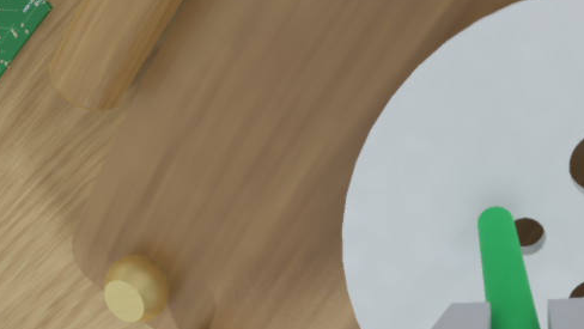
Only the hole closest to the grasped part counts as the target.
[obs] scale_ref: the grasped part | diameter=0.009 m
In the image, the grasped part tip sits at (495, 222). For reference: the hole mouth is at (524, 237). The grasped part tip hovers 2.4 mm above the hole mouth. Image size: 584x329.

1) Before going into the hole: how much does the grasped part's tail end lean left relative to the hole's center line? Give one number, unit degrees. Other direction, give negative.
-5
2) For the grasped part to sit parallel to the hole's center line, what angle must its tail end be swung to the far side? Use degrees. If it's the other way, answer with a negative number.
1
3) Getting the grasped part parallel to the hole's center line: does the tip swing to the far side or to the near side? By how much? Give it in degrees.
near side, 1°
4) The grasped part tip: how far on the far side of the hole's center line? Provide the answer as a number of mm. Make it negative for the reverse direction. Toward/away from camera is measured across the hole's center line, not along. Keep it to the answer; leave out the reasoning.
-5.2
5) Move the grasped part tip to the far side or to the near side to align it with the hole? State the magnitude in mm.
far side, 5.2 mm
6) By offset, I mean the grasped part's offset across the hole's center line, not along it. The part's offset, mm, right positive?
-7.2 mm
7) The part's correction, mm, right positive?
7.2 mm
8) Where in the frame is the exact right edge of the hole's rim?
(545, 236)
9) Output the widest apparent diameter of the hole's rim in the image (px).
42 px
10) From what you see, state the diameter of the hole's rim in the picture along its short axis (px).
38 px
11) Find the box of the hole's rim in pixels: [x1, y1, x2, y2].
[504, 218, 545, 256]
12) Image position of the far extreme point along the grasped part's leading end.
(495, 237)
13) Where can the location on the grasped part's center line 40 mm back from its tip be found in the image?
(509, 301)
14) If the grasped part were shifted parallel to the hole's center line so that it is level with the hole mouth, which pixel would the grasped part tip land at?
(495, 219)
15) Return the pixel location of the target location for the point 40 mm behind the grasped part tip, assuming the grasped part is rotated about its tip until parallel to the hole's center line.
(492, 304)
